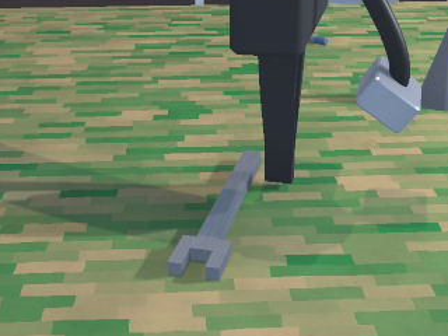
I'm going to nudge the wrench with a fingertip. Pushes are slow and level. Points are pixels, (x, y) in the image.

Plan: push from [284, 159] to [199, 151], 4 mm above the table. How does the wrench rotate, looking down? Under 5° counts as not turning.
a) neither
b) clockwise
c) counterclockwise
c
